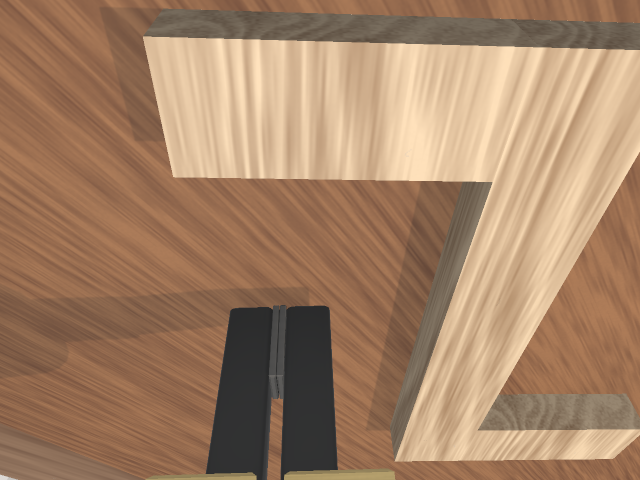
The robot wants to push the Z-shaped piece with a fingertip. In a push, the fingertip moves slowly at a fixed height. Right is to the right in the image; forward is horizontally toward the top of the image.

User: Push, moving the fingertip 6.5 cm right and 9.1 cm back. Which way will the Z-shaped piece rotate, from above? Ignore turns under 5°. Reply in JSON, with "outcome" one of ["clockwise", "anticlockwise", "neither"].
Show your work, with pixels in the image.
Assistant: The push goes from [281, 316] to [449, 451].
In the image, it goes mostly right.
The center of mass is at [475, 321].
The push's line passes below the center of mass.
Pushing right, below the center of mass, turns it counterclockwise.
Answer: {"outcome": "anticlockwise"}

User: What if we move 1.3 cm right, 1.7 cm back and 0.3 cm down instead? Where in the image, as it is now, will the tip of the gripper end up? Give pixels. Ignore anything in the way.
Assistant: [327, 344]

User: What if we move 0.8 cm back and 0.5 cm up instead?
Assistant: [281, 348]
